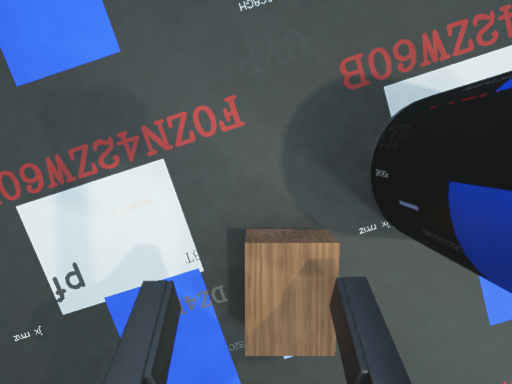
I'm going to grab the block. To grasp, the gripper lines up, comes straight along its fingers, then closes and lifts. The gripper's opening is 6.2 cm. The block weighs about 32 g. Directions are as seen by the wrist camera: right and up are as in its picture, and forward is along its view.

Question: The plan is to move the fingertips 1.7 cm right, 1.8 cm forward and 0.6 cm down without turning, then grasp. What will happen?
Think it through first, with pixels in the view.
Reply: Open fingertips: (224, 293) and (358, 291)
Their height above the table: 2.1 cm
Way in: clear.
The fingers overlap it by 0.9 cm from their tips.
Width at the pads: 4.1 cm
Once gripped, the pads press on it head-on.
Weight: about 32 g
Center of mass: (288, 289)
The pads can hold that.
Answer: It's held firmly, and lifts cleanly.
